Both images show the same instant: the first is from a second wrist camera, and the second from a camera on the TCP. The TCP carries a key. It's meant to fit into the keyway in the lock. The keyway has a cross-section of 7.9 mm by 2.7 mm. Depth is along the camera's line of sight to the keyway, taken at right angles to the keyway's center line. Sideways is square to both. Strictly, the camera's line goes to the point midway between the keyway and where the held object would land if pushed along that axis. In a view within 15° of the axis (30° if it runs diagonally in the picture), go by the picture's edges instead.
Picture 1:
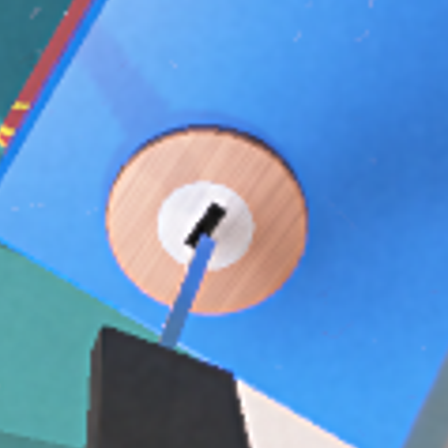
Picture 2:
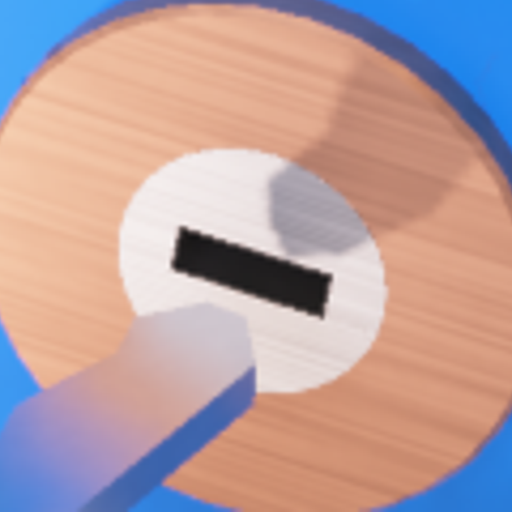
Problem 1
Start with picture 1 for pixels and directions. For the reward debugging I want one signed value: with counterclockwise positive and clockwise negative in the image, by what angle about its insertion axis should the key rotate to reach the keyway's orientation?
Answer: -10°
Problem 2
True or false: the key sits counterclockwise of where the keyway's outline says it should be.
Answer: True.
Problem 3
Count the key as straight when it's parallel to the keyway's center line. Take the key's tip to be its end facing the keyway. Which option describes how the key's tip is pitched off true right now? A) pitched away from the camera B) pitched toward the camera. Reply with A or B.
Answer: B
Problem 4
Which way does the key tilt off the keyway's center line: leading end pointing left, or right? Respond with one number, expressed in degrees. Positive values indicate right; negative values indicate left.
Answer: +6
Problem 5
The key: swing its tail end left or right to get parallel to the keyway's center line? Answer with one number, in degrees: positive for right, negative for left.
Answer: +6
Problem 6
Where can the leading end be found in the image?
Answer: (207, 241)
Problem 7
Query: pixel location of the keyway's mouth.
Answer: (205, 226)
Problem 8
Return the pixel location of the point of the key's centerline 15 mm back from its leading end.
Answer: (177, 315)
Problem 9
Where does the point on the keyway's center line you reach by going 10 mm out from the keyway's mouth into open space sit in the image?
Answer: (197, 259)
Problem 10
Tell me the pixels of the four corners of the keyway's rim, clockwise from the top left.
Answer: (212, 200), (228, 210), (198, 252), (182, 243)
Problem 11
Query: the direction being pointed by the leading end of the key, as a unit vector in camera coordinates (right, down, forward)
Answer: [0.29, -0.73, 0.61]
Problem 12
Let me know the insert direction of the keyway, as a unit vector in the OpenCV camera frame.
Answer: [0.15, -0.56, 0.81]
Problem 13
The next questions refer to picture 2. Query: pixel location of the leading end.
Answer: (225, 329)
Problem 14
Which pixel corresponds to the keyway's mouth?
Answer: (251, 271)
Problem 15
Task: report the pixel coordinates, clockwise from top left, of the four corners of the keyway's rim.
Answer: (178, 223), (334, 274), (324, 319), (169, 269)
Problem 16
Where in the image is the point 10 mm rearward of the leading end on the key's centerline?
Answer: (99, 430)
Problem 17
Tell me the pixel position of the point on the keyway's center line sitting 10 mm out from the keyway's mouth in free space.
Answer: (186, 394)
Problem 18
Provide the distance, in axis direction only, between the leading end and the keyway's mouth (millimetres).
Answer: 3.8
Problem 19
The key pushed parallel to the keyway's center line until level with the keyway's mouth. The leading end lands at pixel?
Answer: (249, 283)
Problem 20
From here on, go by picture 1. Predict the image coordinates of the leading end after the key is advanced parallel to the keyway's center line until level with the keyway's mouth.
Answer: (209, 229)
